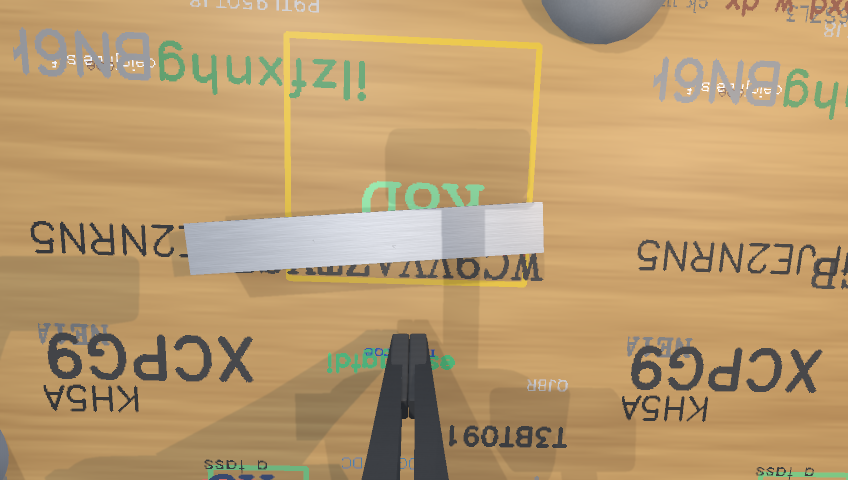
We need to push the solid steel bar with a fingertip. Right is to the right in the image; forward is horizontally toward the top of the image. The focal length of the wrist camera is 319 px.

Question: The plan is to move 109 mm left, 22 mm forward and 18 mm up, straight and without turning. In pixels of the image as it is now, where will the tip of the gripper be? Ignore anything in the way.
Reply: (101, 307)

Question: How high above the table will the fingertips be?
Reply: 30 mm

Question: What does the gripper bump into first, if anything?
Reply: Nothing

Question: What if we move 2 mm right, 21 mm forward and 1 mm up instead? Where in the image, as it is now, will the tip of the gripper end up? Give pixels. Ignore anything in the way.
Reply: (413, 294)

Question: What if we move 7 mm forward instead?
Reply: (409, 327)

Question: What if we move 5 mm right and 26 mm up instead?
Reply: (422, 374)

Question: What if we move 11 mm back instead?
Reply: (409, 366)
